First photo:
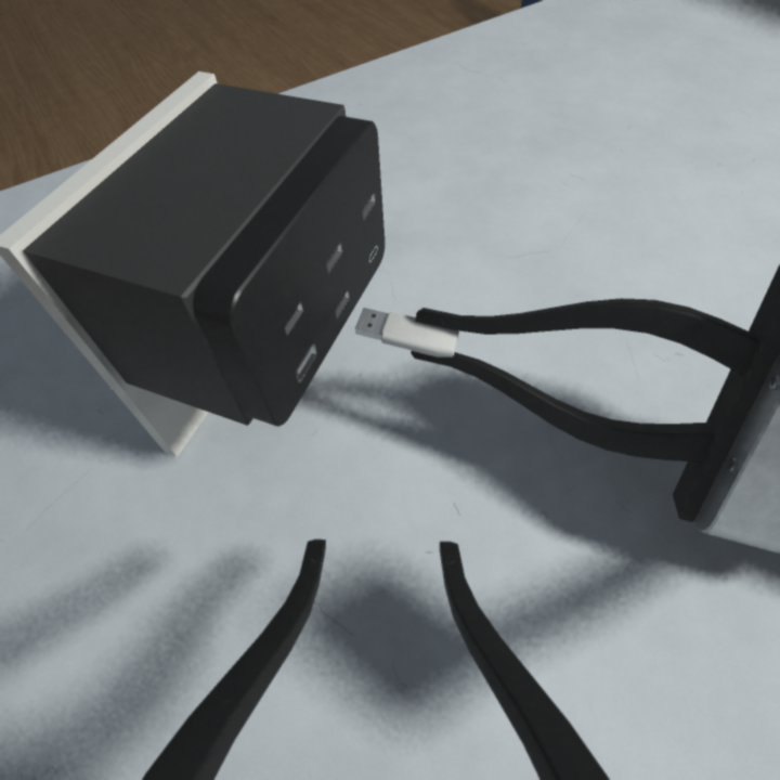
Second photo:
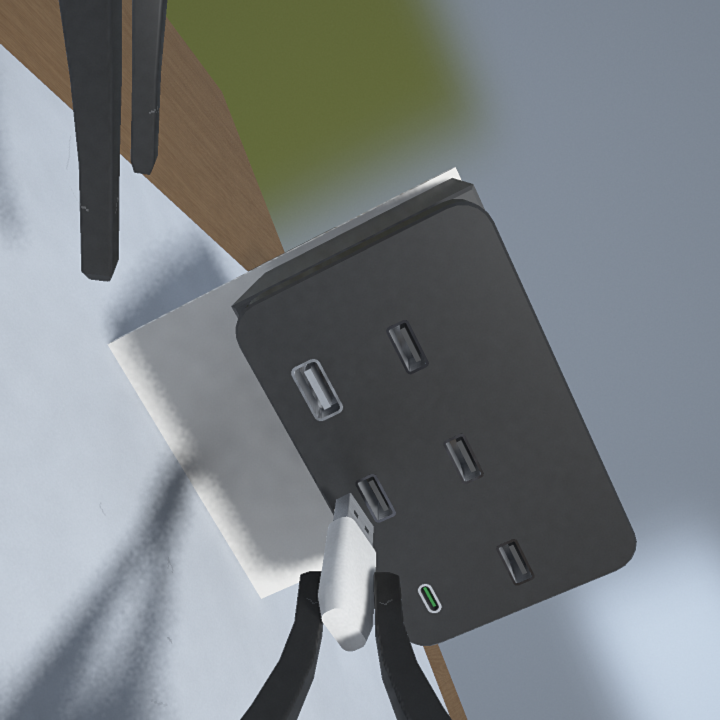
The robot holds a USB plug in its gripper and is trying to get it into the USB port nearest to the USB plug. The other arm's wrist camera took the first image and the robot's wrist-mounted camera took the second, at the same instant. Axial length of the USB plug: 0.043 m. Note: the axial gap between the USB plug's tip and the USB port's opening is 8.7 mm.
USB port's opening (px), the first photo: (342, 304)
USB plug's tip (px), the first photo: (359, 320)
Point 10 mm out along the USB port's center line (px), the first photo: (363, 310)
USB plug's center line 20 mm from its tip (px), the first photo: (403, 331)
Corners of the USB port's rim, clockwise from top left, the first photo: (347, 290), (348, 298), (337, 318), (335, 310)
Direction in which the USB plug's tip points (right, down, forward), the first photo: [-0.96, -0.25, 0.15]
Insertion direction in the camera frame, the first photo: [-0.93, -0.28, 0.25]
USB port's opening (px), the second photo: (375, 498)
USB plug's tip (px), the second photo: (354, 513)
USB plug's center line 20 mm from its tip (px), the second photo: (350, 560)
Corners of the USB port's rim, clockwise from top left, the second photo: (357, 483), (373, 475), (393, 513), (377, 520)
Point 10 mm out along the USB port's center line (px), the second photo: (375, 515)
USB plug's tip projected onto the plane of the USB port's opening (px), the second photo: (356, 498)
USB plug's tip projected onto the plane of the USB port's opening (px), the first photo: (341, 315)

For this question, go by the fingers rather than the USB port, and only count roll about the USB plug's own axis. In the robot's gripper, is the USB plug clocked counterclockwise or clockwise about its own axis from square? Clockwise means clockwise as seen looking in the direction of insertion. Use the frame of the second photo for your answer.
Counterclockwise

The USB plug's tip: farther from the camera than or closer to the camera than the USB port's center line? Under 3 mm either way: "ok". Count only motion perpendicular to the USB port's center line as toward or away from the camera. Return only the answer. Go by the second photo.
ok

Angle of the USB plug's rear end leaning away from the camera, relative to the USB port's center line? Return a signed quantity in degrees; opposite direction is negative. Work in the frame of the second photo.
6

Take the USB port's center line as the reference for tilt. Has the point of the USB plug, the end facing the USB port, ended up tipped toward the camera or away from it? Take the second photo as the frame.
Toward the camera

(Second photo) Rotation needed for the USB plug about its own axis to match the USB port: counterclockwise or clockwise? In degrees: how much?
3° clockwise

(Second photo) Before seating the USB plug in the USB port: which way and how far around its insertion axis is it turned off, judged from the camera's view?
counterclockwise 3°

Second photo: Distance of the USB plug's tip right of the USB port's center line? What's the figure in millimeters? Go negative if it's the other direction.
-5.3

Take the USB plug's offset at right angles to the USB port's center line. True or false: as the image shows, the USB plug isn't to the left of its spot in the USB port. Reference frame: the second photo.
False
